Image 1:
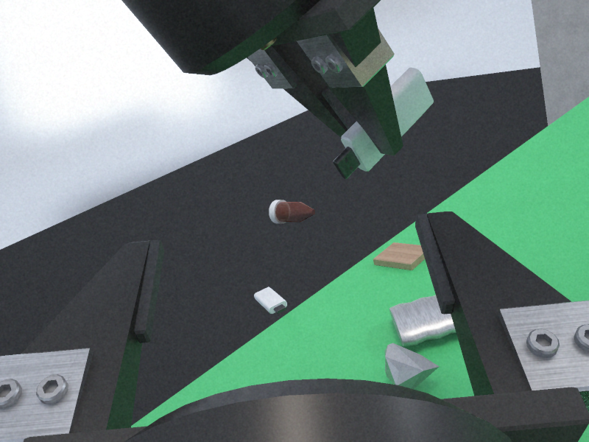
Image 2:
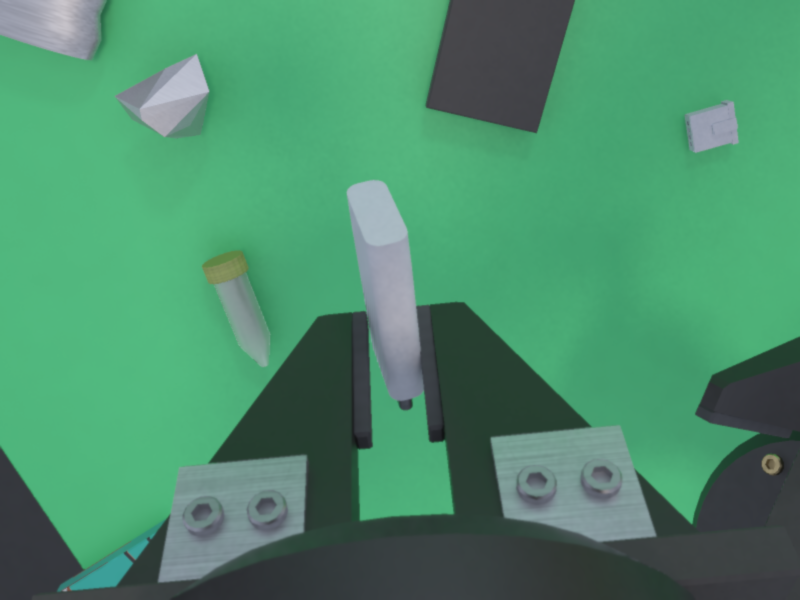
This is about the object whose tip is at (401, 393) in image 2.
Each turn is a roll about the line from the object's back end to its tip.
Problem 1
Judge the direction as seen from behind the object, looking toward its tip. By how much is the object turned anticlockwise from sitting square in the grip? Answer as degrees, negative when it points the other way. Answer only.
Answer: 12
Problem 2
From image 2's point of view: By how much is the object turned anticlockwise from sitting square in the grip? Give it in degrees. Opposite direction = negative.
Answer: 12
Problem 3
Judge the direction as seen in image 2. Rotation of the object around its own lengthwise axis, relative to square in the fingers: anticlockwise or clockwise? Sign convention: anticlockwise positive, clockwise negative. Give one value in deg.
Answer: 12
